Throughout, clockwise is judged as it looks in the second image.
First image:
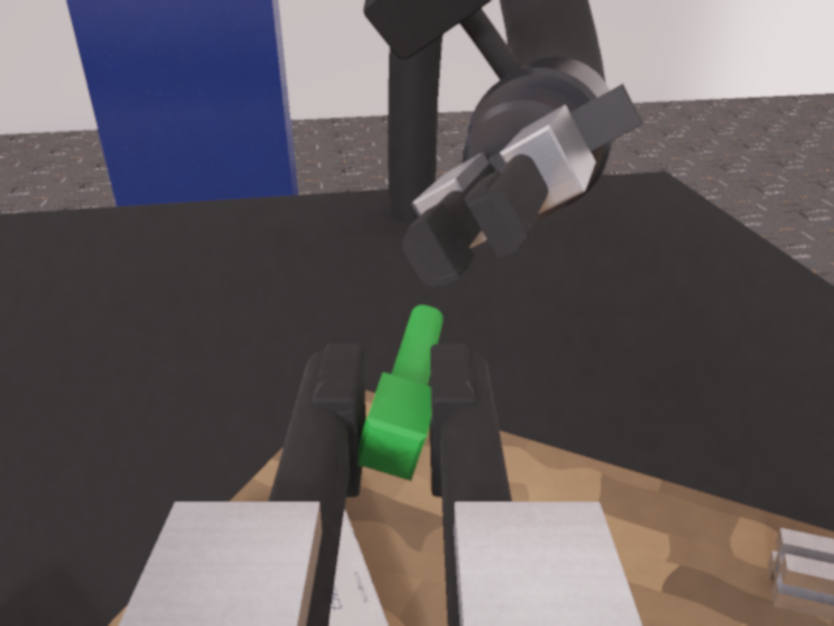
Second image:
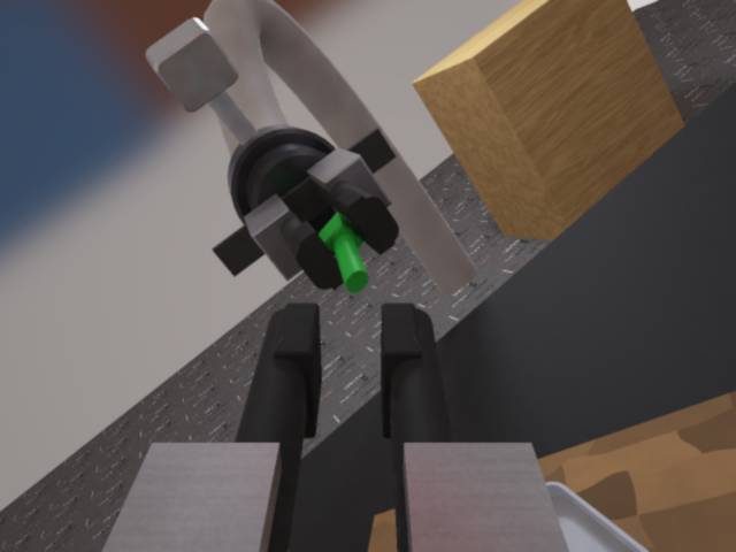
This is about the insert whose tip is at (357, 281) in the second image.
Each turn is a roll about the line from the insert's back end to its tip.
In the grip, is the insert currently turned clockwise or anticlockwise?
Anticlockwise

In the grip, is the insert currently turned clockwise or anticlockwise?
Anticlockwise
